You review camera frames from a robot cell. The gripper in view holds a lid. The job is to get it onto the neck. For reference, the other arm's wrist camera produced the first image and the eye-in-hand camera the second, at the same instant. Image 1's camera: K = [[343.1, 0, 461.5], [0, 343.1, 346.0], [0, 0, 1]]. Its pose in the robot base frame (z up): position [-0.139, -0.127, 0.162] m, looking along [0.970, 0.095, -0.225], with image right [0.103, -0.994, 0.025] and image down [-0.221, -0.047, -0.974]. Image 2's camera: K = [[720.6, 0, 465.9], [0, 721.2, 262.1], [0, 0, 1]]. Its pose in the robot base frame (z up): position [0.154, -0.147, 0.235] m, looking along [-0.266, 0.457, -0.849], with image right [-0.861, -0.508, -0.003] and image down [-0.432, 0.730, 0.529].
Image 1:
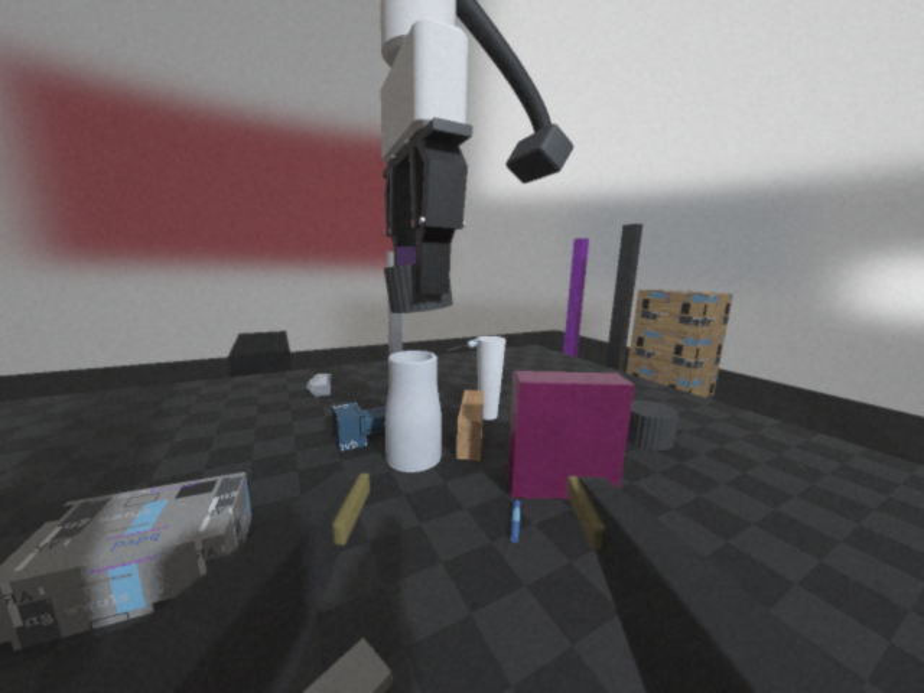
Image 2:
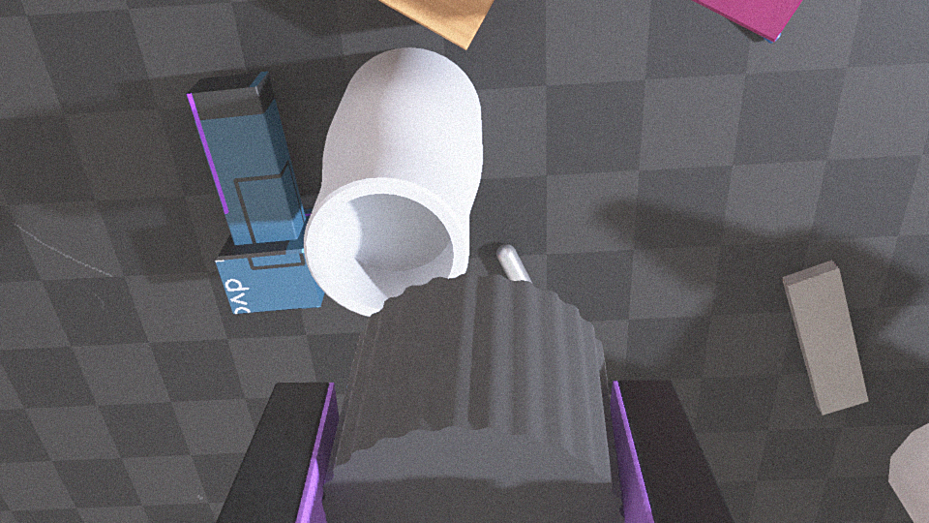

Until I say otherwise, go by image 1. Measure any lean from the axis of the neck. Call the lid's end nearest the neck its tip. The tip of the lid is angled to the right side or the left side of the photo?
It is angled to the right side.
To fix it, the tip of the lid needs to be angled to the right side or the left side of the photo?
It needs to be angled to the left side.
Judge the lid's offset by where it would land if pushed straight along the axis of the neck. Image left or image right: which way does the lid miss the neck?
Image right
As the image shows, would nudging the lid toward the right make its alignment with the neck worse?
Yes
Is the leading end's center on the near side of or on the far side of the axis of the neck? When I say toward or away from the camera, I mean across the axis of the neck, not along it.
Near side
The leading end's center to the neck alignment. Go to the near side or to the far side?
Far side
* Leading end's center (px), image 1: [422, 308]
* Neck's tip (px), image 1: [412, 356]
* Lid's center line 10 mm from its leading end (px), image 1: [420, 294]
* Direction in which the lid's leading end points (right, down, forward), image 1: [0.11, 0.97, 0.23]
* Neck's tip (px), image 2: [386, 254]
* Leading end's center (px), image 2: [479, 368]
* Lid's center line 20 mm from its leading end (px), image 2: [474, 458]
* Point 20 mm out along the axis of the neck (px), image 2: [376, 303]
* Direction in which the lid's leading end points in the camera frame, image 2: [0.06, -0.63, 0.77]
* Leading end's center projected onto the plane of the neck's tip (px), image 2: [477, 251]
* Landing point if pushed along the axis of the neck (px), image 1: [422, 363]
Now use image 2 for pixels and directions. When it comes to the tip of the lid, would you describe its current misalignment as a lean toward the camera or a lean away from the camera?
Toward
